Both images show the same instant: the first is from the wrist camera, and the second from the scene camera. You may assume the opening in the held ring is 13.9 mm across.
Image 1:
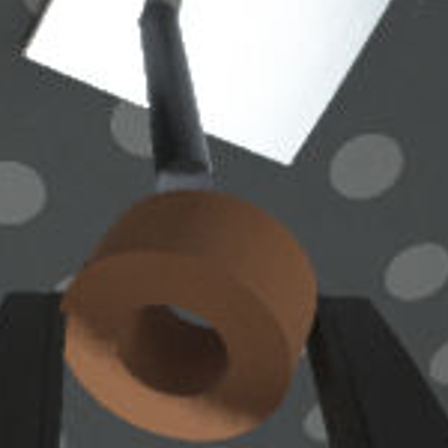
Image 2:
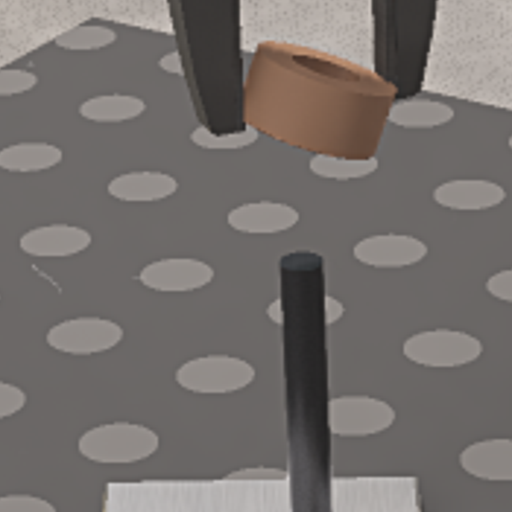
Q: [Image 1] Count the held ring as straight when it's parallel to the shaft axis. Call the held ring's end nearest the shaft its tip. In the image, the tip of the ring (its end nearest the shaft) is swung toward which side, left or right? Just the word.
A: right

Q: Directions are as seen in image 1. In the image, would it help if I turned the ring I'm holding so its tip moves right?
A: No

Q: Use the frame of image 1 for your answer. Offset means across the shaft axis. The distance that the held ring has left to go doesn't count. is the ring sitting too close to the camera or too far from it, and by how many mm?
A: too close to the camera, 3.9 mm

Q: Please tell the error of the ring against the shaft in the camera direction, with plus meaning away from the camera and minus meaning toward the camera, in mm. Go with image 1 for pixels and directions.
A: -3.9 mm
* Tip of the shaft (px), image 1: [184, 182]
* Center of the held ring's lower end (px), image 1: [206, 284]
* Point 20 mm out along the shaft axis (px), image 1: [196, 262]
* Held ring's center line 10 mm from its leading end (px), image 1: [180, 333]
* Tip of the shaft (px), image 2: [301, 261]
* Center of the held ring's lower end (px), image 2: [304, 132]
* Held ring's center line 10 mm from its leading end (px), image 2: [320, 84]
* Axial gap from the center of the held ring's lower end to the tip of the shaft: 0.0297 m
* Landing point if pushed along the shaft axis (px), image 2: [310, 269]
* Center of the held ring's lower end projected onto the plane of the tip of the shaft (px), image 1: [187, 160]

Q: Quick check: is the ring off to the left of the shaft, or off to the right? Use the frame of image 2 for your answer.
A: It's off to the right.

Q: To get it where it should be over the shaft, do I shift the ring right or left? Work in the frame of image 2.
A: left

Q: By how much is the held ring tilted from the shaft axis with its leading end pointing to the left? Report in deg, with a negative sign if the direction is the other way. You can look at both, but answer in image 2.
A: +20

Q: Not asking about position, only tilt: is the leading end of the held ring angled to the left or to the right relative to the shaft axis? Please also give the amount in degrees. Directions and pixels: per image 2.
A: 20° left
